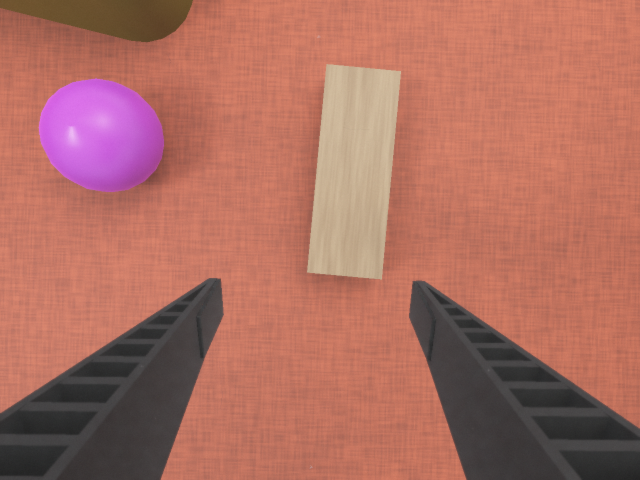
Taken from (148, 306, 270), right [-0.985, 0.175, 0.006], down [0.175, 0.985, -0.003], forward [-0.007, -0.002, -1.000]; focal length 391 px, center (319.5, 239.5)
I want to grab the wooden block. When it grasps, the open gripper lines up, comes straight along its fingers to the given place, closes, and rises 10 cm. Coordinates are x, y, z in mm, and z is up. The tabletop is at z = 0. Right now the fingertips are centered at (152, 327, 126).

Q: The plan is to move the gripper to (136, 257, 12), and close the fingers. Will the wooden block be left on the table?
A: Yes

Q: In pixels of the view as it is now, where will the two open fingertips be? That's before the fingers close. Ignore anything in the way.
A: (270, 163) and (374, 165)

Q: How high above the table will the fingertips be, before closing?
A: 12 mm

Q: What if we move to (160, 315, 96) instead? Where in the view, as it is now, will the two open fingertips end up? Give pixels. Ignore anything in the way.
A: (216, 264) and (371, 266)

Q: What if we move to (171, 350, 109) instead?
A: (197, 353) and (364, 355)

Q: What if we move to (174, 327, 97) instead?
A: (189, 296) and (345, 298)

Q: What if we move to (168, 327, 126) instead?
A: (179, 304) and (367, 306)
